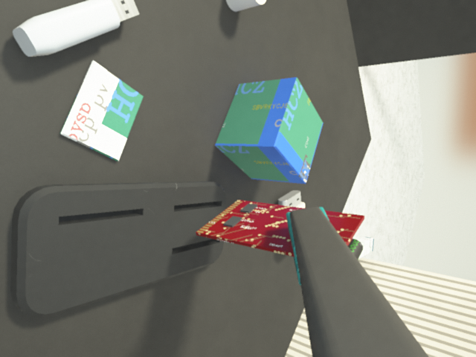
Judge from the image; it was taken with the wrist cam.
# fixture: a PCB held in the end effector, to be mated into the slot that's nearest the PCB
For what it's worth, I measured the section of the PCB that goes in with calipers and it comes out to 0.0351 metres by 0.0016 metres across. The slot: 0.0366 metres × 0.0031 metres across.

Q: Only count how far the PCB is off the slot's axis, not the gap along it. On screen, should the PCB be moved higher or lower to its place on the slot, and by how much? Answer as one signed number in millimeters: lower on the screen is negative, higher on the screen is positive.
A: +3.6 mm
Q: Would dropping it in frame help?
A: No
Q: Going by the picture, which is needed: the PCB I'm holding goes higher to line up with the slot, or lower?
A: higher
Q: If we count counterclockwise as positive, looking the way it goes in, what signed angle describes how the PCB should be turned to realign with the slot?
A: -22°
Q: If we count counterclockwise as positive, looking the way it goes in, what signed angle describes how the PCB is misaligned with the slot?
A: 22°
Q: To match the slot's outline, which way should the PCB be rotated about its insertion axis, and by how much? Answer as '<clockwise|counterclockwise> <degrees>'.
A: clockwise 22
